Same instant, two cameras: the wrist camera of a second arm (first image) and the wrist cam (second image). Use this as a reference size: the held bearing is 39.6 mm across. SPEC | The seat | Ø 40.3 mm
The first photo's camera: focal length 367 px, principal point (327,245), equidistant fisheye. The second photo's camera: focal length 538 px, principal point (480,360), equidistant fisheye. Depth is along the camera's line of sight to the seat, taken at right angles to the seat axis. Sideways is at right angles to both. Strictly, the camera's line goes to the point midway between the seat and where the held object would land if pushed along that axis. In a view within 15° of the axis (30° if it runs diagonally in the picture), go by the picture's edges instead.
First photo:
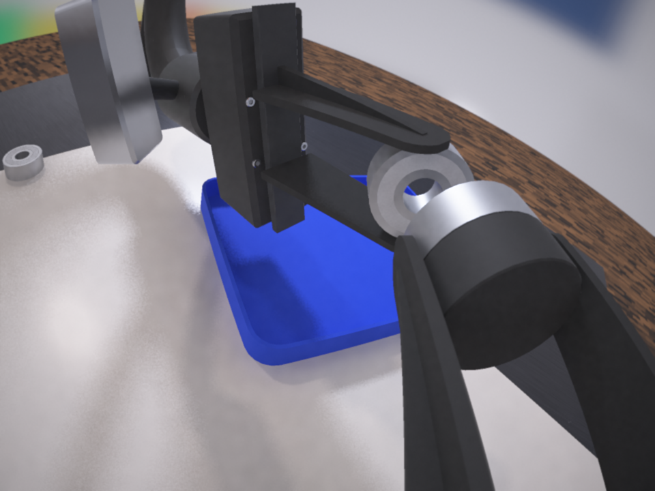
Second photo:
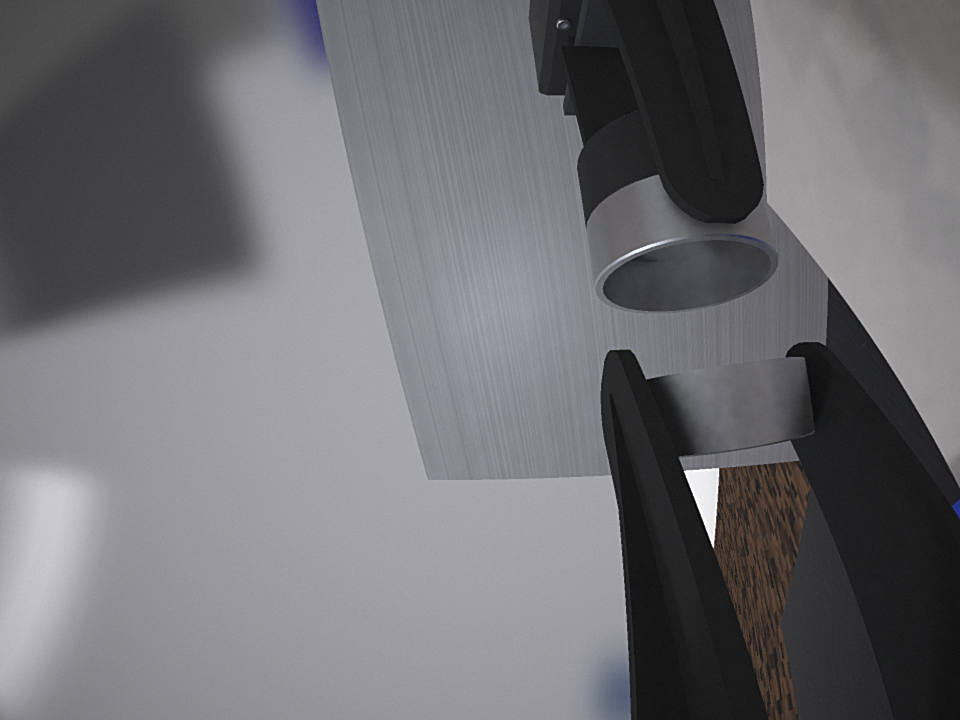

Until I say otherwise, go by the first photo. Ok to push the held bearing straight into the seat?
Not yet. Swing the held bearing's back end 4° to the left and 7° nearer to the camera, pivoting on its leading end. Move the held bearing 5 mm to the right and 5 mm further from the camera. Then push it straight in.
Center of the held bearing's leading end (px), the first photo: (423,196)
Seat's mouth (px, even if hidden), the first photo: (466,240)
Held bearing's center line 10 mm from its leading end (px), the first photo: (418,184)
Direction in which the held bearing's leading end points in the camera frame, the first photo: [-0.04, 0.59, -0.81]
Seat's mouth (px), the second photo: (687,280)
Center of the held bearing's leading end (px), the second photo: (711,374)
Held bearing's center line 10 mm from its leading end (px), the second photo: (718,423)
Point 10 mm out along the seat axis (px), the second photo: (695,321)
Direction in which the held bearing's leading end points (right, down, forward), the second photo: [-0.11, -0.98, 0.15]
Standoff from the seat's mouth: 24 mm
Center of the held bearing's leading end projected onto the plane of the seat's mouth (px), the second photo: (693,266)
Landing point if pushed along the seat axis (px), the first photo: (445,238)
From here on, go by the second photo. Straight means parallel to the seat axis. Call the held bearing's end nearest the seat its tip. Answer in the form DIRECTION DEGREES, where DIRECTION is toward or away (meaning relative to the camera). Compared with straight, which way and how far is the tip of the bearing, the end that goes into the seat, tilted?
toward 8
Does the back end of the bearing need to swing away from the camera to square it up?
No
